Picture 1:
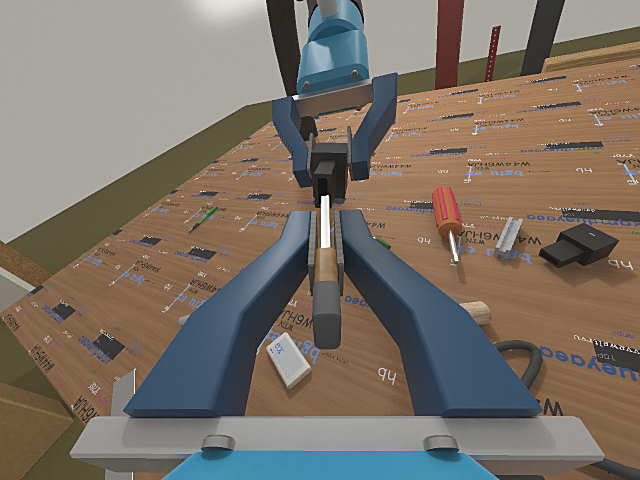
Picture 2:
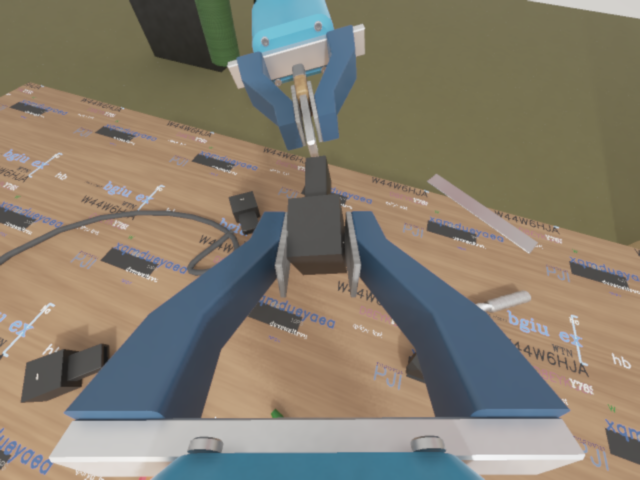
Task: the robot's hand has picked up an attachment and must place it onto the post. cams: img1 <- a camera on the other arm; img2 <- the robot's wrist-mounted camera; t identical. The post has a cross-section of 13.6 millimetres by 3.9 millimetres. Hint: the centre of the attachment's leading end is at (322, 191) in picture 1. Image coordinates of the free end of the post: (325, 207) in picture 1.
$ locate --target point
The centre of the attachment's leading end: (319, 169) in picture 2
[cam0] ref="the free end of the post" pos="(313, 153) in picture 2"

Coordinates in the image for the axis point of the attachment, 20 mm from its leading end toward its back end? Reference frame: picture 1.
(328, 178)
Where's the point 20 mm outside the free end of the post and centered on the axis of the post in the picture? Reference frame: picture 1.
(325, 188)
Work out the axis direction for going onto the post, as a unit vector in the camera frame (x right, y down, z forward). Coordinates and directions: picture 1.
[-0.01, 0.63, -0.78]
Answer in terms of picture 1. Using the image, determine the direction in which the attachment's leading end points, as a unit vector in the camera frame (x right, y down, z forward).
[-0.16, 0.56, -0.81]
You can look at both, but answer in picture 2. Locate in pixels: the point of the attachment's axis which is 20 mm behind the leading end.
(319, 207)
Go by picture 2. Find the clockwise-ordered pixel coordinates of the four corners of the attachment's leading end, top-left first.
(305, 157), (325, 154), (331, 180), (313, 182)
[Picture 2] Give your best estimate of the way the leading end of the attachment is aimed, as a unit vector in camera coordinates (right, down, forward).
[0.00, -0.93, 0.37]
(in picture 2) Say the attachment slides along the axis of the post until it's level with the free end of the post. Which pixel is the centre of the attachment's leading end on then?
(315, 150)
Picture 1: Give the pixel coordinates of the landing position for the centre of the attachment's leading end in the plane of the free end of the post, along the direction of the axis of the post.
(322, 204)
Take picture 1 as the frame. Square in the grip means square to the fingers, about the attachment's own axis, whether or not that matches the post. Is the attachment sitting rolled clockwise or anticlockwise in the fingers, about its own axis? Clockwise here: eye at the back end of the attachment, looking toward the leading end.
Anticlockwise
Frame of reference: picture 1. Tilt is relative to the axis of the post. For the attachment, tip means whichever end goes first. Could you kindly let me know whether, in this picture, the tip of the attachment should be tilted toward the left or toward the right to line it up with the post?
The tip should be tilted toward the right.
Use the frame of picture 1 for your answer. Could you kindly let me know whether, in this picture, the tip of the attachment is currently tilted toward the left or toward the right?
The tip is tilted toward the left.
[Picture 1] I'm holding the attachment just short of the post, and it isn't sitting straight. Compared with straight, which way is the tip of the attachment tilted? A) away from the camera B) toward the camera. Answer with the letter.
B
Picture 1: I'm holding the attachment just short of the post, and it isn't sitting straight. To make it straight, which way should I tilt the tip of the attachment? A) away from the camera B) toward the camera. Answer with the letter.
A
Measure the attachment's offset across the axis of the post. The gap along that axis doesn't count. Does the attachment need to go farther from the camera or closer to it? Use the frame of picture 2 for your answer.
Farther from the camera, by 1.6 mm.
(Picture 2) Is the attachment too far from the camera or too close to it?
Too close to the camera, by 1.6 mm.
